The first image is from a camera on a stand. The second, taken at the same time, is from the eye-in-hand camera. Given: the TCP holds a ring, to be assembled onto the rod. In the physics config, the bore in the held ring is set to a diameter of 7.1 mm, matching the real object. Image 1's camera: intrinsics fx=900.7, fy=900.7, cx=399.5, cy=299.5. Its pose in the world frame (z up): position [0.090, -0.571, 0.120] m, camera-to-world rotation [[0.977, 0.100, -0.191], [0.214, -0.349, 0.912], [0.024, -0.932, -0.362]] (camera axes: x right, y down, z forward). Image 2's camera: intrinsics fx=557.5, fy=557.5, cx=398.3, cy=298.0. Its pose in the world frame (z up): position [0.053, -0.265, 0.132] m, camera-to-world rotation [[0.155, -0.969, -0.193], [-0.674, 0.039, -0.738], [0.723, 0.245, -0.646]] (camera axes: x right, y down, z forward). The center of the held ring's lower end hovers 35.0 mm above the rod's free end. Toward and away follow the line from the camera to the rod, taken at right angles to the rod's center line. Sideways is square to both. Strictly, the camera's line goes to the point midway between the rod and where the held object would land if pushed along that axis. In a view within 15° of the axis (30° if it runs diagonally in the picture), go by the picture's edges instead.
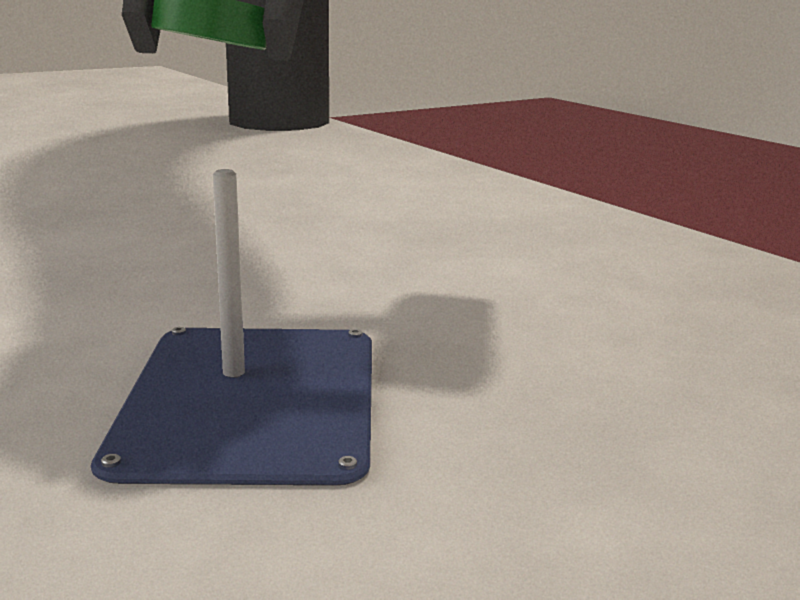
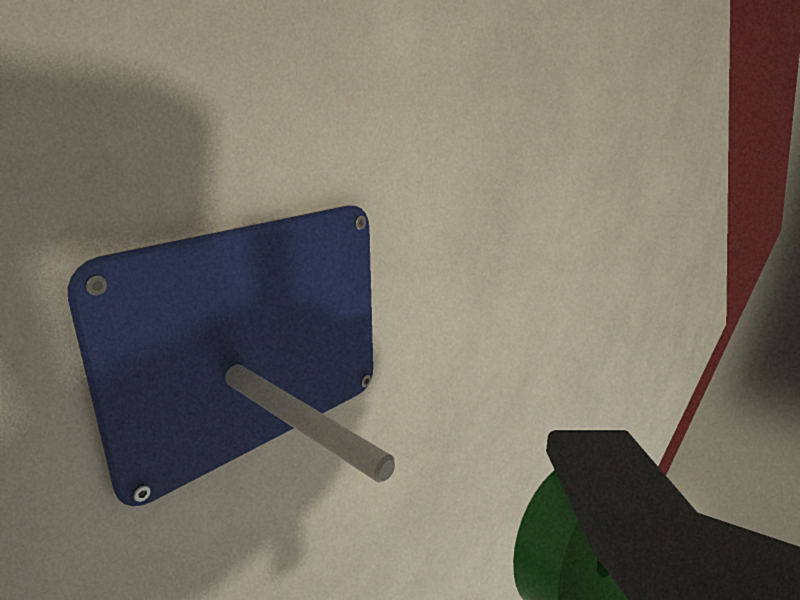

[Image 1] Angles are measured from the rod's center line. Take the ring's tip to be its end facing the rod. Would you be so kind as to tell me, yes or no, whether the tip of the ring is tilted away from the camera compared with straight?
No
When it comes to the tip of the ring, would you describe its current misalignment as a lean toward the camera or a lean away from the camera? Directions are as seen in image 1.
Toward
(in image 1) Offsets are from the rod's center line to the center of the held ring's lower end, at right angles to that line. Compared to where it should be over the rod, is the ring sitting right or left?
left
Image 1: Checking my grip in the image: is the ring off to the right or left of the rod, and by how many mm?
Left, 2.1 mm
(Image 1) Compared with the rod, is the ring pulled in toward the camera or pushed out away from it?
Pulled in
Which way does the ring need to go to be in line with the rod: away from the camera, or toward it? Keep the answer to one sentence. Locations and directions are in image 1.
It needs to go away from the camera.
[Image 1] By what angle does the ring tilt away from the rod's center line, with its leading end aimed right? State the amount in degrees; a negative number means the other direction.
-11
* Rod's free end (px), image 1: (224, 170)
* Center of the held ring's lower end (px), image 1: (209, 38)
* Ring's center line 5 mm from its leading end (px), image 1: (212, 17)
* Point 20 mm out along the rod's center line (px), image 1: (220, 95)
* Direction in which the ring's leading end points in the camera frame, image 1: [-0.18, 0.96, 0.22]
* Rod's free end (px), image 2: (387, 470)
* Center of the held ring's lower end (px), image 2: (562, 532)
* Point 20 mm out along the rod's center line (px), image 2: (463, 518)
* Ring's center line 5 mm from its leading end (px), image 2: (586, 545)
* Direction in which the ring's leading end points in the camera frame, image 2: [-0.61, -0.12, 0.78]
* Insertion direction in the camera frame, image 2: [-0.72, -0.24, 0.65]
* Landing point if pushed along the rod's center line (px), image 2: (419, 450)
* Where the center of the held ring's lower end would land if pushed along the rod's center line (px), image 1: (216, 179)
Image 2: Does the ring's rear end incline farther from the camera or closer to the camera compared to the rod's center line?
Closer
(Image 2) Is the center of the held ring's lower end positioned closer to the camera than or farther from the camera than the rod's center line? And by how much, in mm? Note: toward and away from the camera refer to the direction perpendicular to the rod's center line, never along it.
Farther, 7.2 mm
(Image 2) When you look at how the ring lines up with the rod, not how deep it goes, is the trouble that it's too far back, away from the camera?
Yes
